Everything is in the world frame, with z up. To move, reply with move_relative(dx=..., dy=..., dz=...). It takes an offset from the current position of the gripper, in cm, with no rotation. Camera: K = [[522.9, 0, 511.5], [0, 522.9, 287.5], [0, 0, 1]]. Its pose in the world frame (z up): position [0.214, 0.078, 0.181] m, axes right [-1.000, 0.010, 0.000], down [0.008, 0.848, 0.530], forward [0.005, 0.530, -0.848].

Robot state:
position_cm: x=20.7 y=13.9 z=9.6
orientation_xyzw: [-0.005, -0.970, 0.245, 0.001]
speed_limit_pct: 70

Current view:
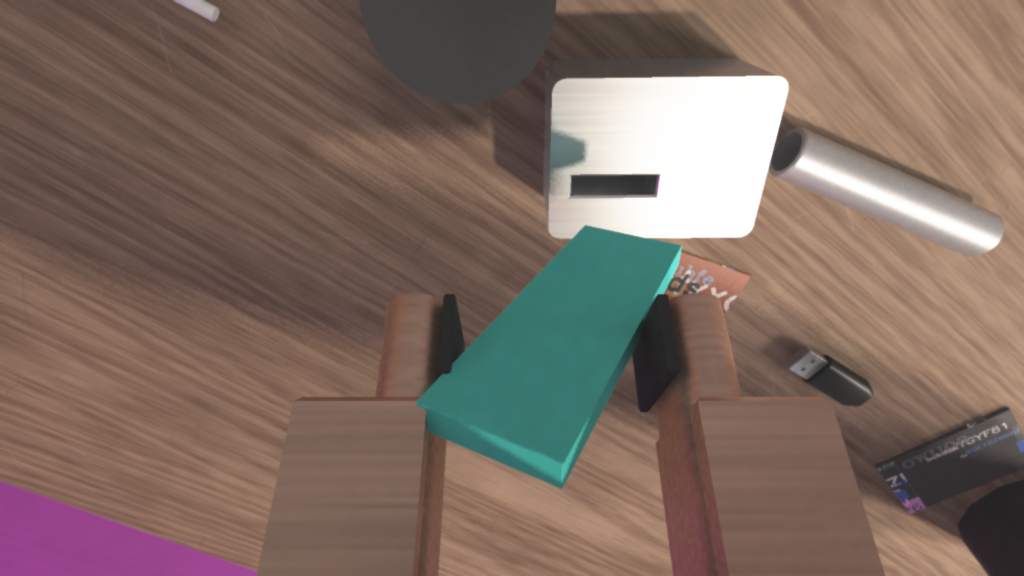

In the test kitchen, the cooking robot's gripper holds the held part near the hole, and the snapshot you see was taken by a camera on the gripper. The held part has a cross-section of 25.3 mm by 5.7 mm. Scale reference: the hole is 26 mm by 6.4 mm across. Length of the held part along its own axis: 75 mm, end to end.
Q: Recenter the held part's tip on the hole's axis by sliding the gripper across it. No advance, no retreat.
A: move_relative(dx=0.0, dy=-0.4, dz=0.0)
